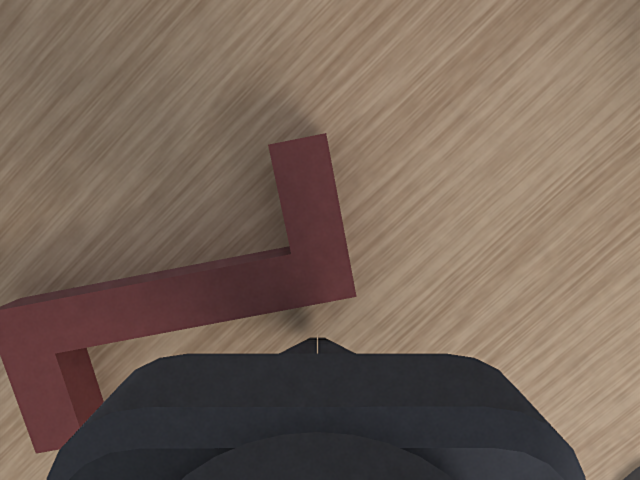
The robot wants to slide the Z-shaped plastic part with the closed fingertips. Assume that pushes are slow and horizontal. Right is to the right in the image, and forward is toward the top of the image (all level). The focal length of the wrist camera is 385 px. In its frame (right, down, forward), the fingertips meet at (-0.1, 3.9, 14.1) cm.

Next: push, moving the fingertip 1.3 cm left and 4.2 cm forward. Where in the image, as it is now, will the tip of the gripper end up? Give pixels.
(279, 230)

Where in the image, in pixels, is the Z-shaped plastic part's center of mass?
(178, 297)

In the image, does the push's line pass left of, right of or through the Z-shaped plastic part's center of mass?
Right of it

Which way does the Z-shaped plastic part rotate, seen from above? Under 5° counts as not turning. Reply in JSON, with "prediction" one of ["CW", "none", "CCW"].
{"prediction": "CCW"}

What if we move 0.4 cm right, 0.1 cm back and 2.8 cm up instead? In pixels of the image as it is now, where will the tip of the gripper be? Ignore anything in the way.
(329, 389)

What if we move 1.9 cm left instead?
(265, 345)

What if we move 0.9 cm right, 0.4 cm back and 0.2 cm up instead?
(343, 356)
